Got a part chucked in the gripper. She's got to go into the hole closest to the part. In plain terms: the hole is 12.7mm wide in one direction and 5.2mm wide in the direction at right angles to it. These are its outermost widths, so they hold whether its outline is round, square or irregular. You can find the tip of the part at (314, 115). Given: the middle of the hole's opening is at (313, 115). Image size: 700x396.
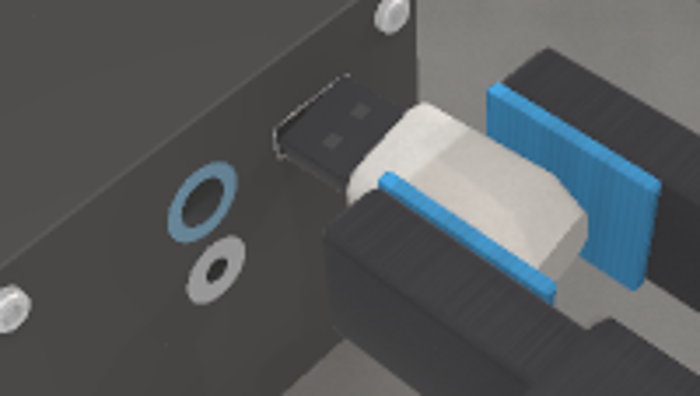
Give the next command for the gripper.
Roll the part 10.2 degrees clockwise, as seen from its back end. Then guide it straight in.
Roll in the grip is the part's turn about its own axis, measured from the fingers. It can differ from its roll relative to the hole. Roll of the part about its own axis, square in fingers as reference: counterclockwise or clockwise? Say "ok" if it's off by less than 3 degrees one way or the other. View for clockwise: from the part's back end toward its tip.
Counterclockwise
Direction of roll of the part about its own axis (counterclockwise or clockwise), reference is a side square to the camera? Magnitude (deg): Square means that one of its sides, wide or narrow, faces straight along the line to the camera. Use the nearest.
23.9 degrees clockwise
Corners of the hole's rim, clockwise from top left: (275, 129), (347, 73), (349, 102), (278, 158)
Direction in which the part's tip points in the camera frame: [-0.77, -0.45, 0.45]
